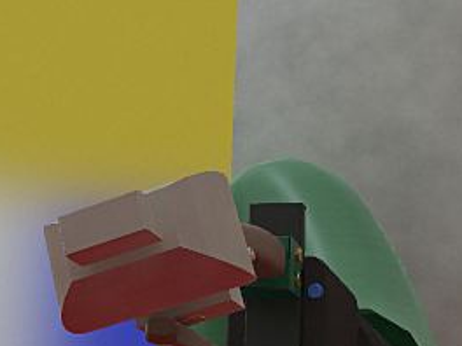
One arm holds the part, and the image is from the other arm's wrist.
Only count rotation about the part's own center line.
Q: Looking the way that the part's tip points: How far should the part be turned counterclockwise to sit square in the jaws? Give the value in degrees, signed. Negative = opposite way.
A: 18
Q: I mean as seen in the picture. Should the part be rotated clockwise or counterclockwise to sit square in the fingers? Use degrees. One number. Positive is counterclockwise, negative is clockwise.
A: -18
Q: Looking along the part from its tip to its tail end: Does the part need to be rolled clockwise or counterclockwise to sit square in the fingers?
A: clockwise
